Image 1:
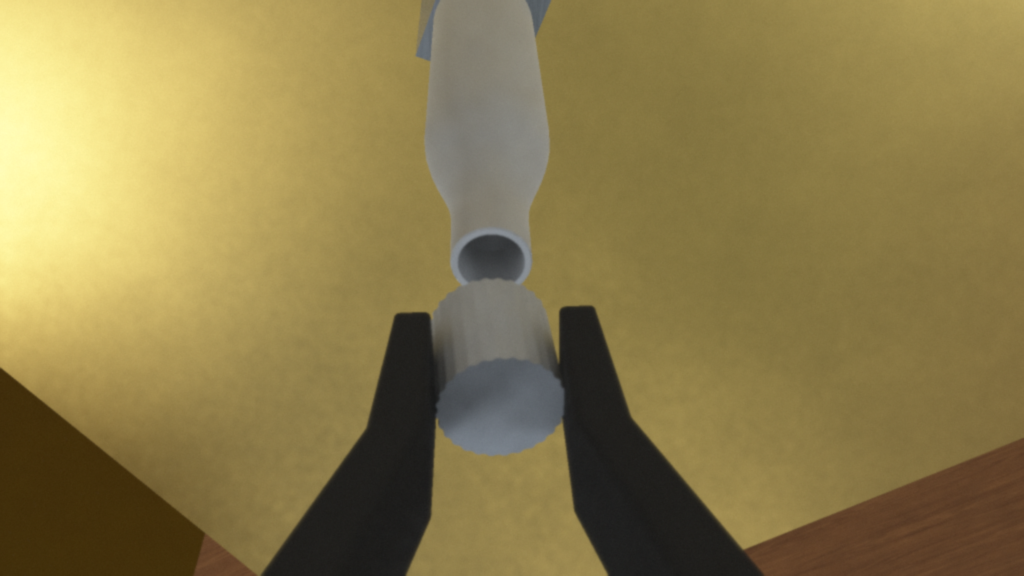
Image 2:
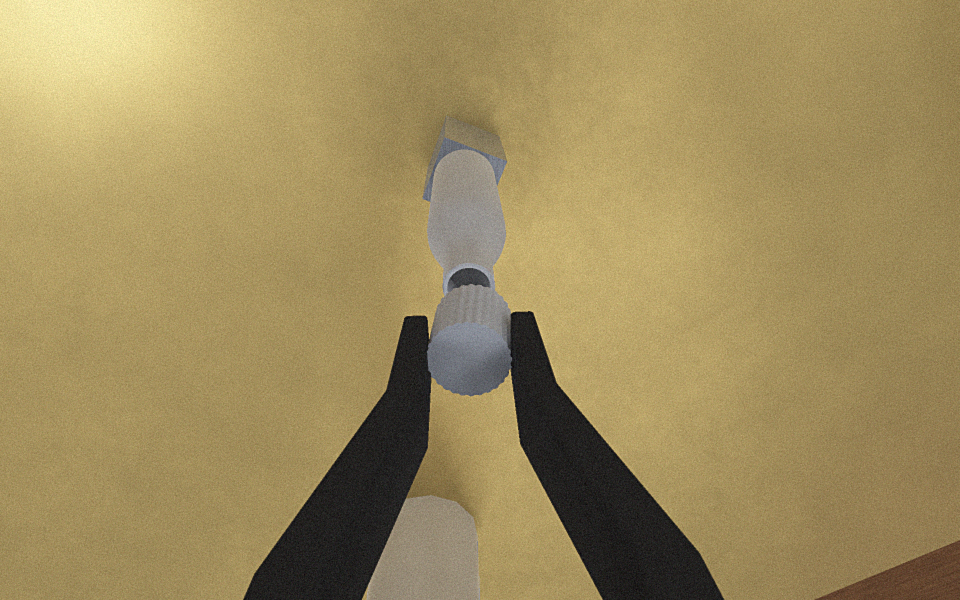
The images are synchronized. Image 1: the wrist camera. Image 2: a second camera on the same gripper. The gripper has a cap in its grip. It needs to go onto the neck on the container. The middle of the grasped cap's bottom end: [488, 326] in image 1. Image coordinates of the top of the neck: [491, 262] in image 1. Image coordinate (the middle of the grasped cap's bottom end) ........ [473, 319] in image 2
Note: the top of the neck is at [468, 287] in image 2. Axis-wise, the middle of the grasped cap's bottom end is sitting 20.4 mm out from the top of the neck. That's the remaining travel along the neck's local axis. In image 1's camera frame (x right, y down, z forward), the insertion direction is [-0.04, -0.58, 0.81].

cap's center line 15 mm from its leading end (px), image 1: [497, 381]
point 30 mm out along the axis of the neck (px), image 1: [494, 362]
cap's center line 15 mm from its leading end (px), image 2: [470, 346]
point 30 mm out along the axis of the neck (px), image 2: [471, 335]
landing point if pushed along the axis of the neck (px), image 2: [471, 288]
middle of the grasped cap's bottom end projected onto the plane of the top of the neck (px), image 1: [487, 262]
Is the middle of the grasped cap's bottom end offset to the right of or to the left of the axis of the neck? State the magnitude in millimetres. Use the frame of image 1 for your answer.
0.8 mm left
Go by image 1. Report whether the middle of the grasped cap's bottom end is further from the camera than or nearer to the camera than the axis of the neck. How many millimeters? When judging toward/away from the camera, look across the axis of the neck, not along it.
0.2 mm nearer
